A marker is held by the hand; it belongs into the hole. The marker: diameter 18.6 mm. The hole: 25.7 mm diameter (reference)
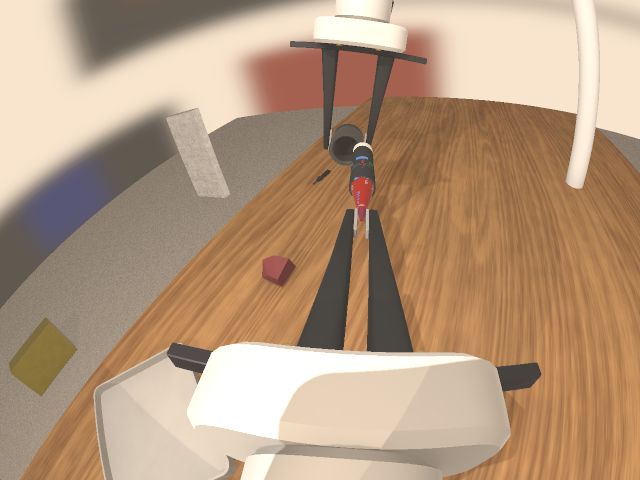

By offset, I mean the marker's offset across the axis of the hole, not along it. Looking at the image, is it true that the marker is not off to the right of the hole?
No
